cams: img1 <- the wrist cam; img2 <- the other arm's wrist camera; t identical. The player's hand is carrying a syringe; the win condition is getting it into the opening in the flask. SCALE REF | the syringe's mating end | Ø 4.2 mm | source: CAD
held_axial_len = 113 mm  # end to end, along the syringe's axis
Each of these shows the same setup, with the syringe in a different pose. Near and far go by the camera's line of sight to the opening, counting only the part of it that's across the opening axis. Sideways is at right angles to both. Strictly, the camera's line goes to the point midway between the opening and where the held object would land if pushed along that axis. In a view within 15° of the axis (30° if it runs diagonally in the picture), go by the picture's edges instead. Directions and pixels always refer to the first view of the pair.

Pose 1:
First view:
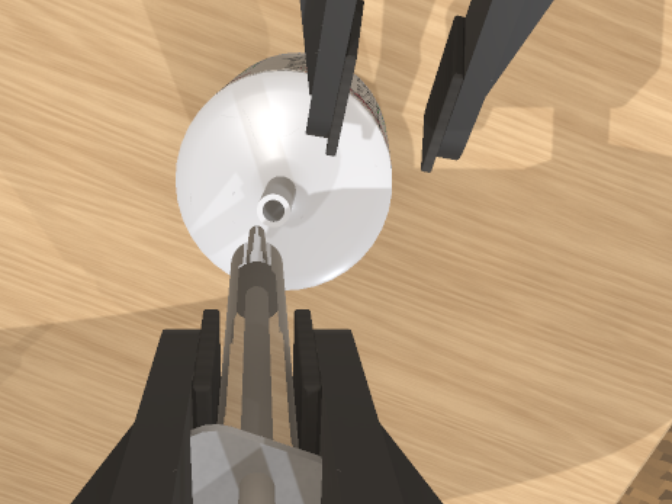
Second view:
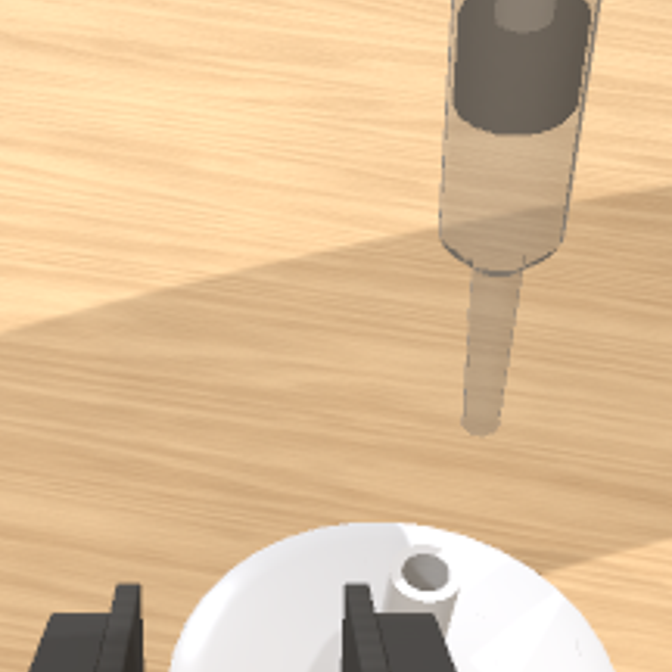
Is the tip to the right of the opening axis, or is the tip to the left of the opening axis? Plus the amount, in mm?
1.6 mm left
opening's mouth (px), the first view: [273, 210]
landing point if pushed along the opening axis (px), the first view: [267, 206]

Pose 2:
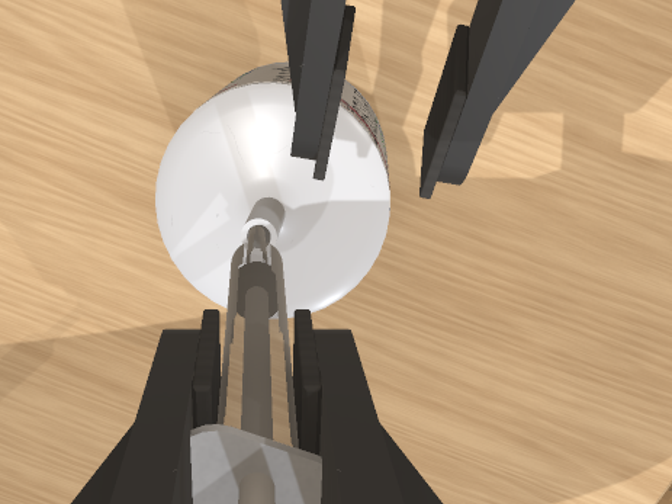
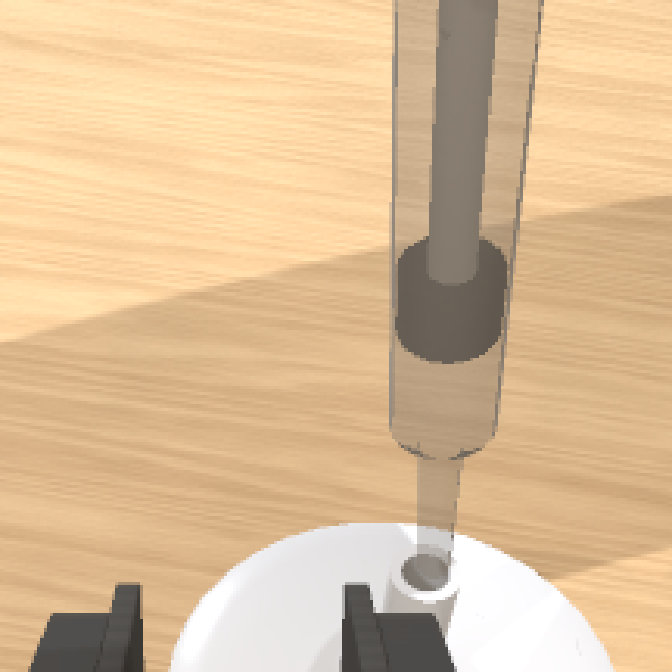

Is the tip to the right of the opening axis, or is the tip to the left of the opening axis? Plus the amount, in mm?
0.7 mm left
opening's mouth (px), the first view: [258, 236]
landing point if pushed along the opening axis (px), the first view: [258, 229]
